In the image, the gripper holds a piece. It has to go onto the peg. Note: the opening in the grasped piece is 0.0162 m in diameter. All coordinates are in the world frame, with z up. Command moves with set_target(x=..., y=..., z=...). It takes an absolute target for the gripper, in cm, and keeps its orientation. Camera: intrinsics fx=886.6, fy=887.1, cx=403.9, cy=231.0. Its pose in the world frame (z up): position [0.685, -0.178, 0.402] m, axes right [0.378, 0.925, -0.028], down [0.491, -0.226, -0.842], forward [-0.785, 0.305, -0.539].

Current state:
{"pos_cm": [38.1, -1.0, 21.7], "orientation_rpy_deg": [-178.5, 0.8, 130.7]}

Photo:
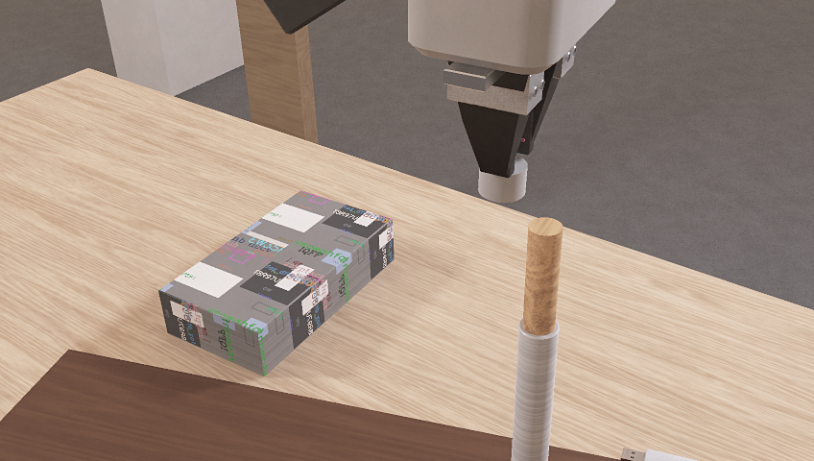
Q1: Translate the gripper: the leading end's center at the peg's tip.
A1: set_target(x=40.7, y=-0.2, z=21.1)

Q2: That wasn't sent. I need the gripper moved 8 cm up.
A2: set_target(x=38.1, y=-1.0, z=29.7)
